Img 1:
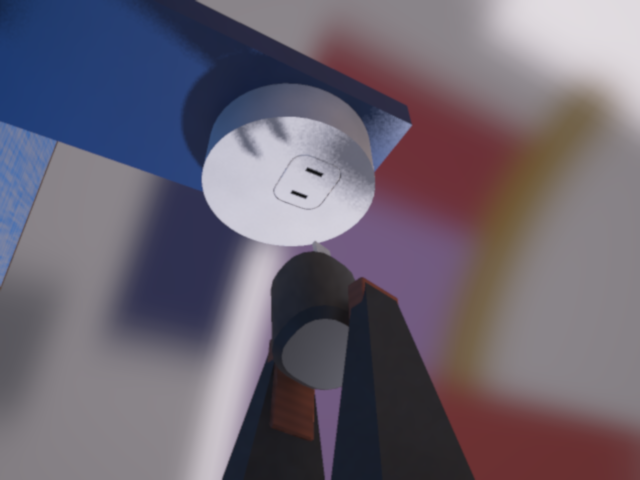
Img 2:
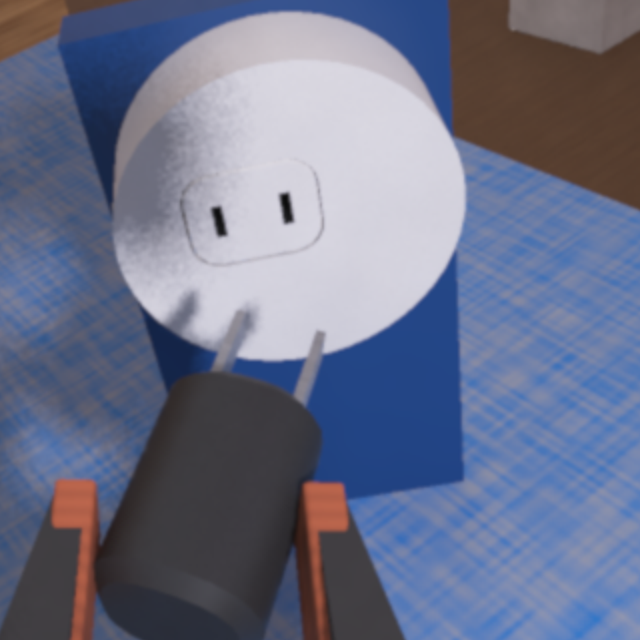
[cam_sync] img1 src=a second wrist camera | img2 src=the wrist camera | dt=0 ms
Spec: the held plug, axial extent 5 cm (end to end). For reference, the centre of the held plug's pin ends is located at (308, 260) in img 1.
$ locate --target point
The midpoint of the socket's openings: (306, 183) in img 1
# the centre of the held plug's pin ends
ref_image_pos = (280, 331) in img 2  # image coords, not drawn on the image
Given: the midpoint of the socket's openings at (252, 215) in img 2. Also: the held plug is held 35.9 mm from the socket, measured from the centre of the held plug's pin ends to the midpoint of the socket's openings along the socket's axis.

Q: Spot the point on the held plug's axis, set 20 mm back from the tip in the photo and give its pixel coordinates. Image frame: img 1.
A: (314, 291)
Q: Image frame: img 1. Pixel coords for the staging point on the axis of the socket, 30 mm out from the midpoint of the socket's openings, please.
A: (306, 243)
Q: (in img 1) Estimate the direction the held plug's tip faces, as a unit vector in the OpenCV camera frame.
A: [-0.10, -0.41, 0.90]
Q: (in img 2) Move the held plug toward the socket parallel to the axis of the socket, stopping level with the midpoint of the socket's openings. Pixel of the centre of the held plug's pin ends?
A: (259, 207)
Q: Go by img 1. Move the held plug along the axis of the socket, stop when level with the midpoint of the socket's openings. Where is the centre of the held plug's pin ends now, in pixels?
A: (307, 187)
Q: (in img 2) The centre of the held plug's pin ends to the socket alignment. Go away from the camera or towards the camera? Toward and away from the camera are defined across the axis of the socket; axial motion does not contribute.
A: away
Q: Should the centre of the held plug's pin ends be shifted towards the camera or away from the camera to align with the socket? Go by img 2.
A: away
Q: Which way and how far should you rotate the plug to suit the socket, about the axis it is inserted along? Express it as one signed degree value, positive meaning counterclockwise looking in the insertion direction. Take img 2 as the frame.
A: +13°
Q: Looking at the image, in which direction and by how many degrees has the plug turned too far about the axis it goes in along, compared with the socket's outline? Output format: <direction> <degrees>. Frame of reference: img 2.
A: clockwise 13
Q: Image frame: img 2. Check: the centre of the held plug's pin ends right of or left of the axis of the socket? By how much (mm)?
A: 1.4 mm right
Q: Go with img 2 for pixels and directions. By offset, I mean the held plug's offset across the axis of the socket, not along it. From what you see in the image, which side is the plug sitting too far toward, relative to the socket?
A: The right
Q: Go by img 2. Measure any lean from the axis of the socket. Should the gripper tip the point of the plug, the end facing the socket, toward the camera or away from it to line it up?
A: Away from it
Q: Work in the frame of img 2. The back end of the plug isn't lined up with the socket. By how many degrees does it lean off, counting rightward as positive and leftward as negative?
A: -23°
